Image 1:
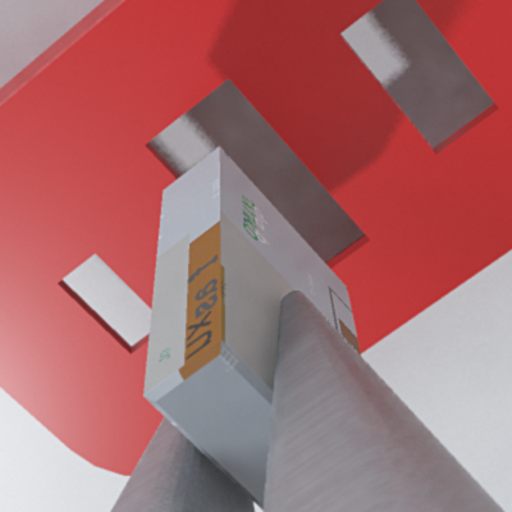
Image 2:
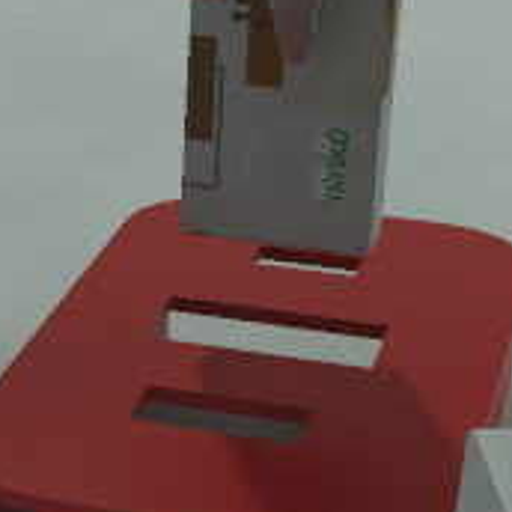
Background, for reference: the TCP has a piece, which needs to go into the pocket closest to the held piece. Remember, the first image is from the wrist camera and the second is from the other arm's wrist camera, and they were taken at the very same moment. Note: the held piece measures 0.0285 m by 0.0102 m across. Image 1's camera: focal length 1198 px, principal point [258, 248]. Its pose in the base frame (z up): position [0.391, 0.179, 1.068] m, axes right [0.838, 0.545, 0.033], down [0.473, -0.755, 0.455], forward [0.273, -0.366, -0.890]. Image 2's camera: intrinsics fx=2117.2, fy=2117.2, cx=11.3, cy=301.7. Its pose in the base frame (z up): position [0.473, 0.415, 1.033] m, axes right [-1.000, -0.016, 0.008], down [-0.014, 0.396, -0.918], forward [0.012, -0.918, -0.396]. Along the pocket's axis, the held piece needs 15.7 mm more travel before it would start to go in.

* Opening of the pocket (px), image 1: [260, 193]
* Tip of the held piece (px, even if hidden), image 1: [256, 237]
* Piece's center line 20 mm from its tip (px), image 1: [261, 306]
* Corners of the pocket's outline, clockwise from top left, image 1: [144, 145], [228, 78], [370, 240], [288, 299]
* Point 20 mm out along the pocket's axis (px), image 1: [265, 253]
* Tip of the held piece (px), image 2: [279, 235]
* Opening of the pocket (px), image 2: [267, 330]
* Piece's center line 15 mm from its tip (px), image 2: [286, 140]
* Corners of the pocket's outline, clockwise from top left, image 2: [170, 295], [389, 325], [371, 368], [143, 335]
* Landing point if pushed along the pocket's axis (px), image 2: [274, 330]
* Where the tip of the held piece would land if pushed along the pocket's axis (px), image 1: [253, 191]
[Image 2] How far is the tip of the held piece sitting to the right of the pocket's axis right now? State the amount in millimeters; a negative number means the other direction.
+1.0
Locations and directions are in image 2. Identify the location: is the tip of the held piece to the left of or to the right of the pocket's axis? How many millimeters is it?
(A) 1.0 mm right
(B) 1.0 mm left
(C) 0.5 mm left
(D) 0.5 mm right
A
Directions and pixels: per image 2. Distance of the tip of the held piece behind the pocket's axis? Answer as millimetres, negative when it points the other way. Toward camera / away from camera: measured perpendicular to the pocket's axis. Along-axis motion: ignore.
+0.4
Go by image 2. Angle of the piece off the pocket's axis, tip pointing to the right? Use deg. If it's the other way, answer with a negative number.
0
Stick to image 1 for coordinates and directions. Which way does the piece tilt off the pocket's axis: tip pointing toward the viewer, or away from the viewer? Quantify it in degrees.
1° away
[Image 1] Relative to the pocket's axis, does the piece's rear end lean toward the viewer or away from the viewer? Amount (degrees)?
1° toward
